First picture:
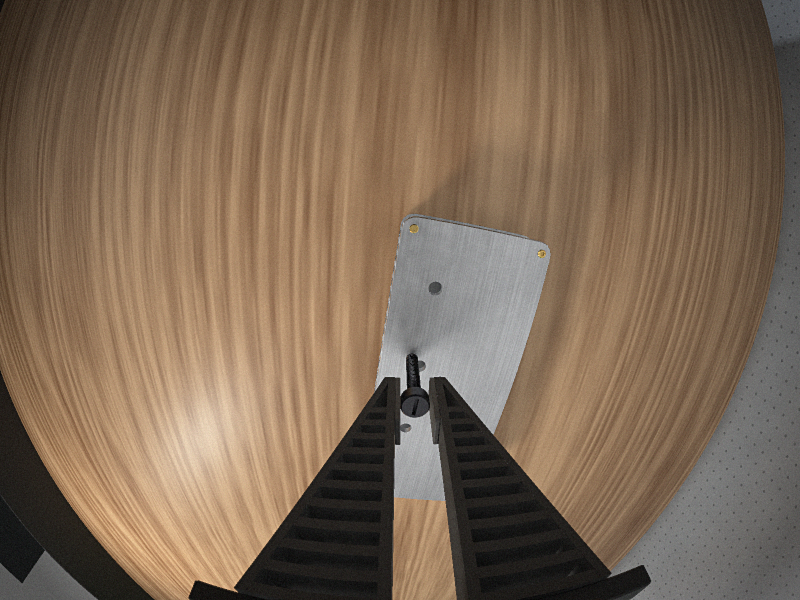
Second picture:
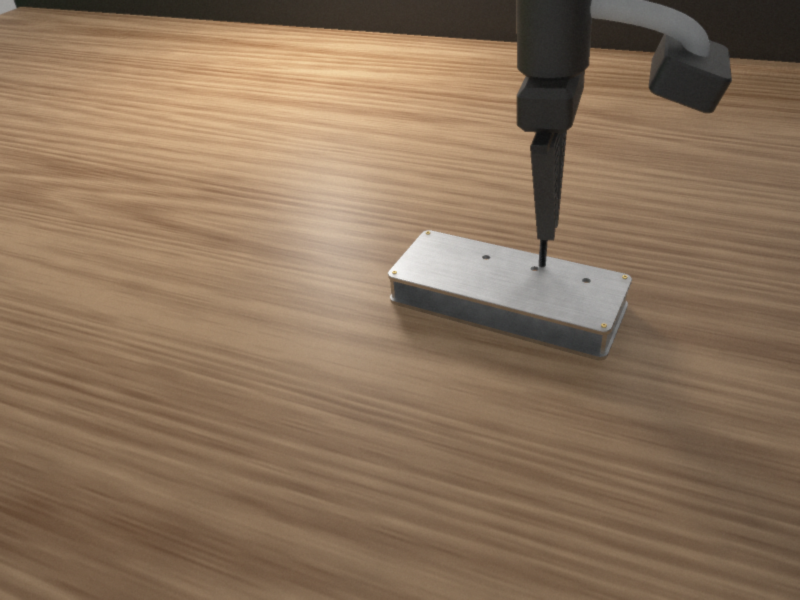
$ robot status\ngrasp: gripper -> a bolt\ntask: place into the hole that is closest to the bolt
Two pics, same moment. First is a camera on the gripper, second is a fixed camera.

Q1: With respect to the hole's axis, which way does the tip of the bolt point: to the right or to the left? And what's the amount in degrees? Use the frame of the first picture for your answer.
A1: 0°
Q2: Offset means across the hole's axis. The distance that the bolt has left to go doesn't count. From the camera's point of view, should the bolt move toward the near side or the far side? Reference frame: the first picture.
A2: Toward the far side.
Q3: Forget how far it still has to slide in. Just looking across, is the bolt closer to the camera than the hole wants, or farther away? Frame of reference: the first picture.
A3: closer
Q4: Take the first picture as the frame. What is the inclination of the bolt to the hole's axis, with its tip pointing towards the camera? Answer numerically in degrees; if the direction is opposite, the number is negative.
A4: 0
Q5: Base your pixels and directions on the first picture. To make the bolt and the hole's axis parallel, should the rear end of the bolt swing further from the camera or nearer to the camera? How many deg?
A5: 0°
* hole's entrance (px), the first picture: [419, 366]
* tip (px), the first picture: [411, 358]
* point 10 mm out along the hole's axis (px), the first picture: [420, 376]
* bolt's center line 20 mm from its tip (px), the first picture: [413, 379]
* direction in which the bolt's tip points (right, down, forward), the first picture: [0.00, -0.30, 0.95]
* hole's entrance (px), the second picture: [534, 268]
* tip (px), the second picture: [542, 265]
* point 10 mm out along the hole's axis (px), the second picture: [535, 258]
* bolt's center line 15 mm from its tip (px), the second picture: [543, 249]
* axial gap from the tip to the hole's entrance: 1.1 mm
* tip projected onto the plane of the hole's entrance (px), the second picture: [542, 266]
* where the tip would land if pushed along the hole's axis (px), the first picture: [411, 357]
